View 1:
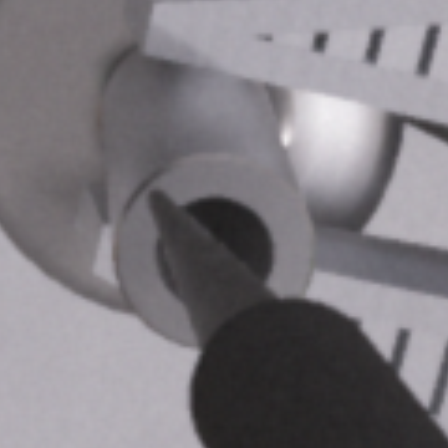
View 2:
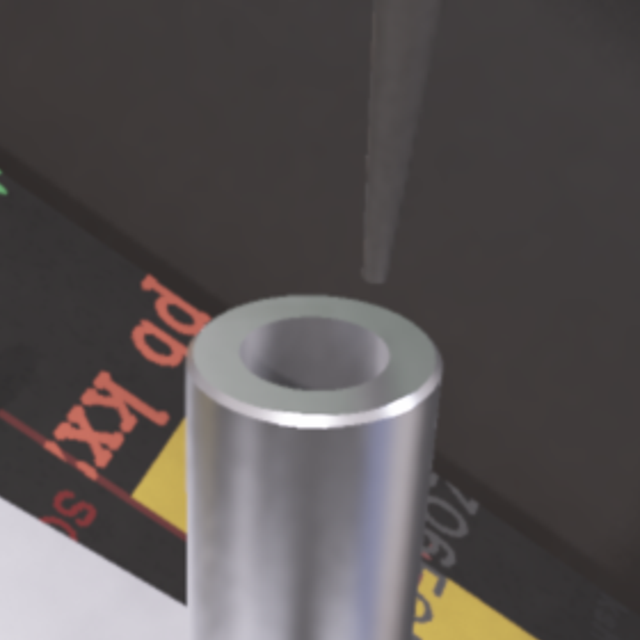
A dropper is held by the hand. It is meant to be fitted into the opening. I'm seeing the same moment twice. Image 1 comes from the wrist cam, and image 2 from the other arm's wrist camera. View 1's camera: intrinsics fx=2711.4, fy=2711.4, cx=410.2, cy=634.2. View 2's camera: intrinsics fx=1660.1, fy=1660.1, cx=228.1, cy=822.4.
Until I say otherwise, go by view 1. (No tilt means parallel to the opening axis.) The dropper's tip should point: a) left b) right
b
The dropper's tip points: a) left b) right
a
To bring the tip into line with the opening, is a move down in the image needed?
Yes
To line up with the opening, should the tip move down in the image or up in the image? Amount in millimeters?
Down, 5 mm
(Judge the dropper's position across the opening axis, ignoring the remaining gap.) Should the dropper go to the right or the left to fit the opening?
It should go to the right.
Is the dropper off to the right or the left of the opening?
It's off to the left.
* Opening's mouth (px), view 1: (215, 254)
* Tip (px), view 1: (156, 199)
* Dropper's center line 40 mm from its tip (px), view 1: (272, 372)
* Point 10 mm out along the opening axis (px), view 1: (223, 294)
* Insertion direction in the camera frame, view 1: [-0.12, -0.39, 0.91]
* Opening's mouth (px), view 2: (314, 352)
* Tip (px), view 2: (375, 276)
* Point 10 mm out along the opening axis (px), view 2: (323, 176)
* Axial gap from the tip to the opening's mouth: 2 mm
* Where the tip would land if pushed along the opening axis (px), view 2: (372, 310)
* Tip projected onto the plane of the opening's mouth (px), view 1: (155, 191)
